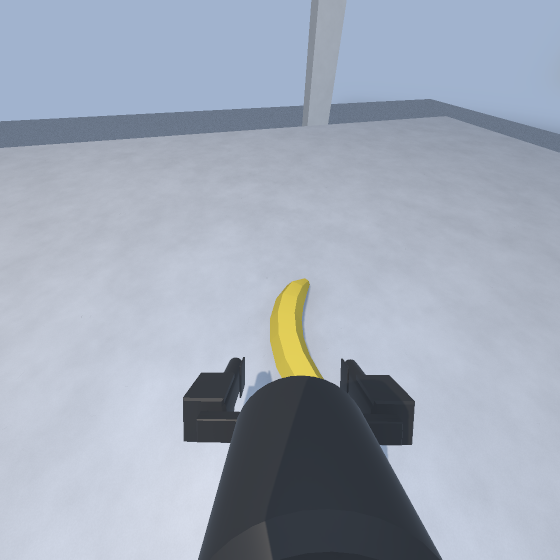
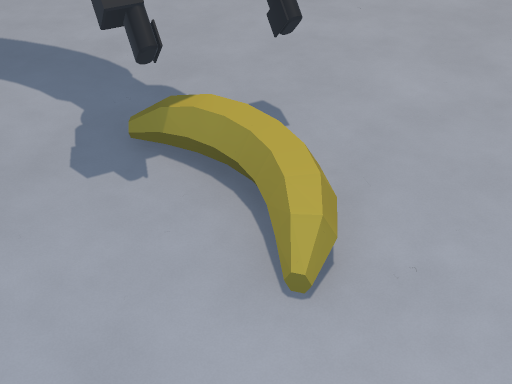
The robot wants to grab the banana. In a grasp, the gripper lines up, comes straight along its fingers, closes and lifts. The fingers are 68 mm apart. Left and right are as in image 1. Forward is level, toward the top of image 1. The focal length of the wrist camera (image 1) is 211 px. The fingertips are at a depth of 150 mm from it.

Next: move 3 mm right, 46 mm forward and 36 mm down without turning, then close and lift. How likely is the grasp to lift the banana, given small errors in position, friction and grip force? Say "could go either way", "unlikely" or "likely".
likely

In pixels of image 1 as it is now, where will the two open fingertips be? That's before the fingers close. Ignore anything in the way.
(257, 334) and (326, 335)

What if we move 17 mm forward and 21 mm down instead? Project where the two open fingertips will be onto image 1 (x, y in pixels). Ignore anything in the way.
(250, 358) and (331, 359)

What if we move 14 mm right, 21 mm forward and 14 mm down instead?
(266, 349) and (348, 351)

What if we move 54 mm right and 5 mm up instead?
(321, 369) and (419, 370)

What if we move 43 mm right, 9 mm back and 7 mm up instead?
(307, 382) and (410, 384)

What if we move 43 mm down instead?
(250, 387) and (329, 388)

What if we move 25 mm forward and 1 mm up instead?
(248, 337) and (335, 339)

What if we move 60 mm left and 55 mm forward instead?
(183, 305) and (260, 306)

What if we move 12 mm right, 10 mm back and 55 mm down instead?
(264, 403) and (341, 404)
